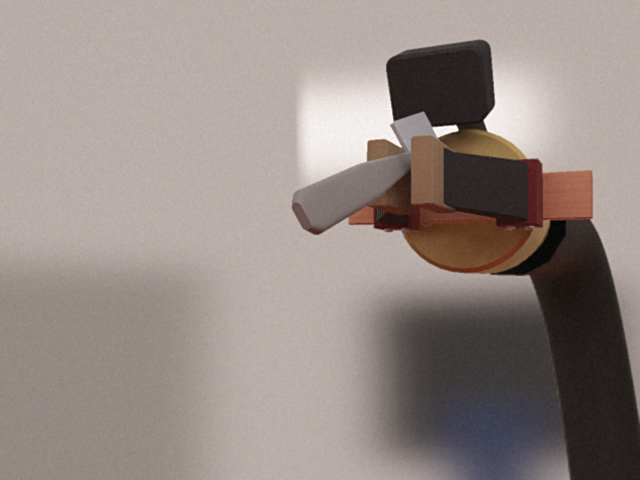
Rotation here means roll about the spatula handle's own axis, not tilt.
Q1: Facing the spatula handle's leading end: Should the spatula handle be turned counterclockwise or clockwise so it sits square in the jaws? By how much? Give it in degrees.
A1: Clockwise, 24°

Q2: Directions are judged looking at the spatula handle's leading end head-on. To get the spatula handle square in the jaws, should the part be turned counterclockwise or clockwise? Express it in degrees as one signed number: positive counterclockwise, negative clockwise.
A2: -24

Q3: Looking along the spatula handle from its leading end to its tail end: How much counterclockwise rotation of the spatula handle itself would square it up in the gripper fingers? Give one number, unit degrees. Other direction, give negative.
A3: -24

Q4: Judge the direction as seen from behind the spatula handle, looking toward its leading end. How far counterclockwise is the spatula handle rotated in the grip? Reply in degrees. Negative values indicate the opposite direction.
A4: -24
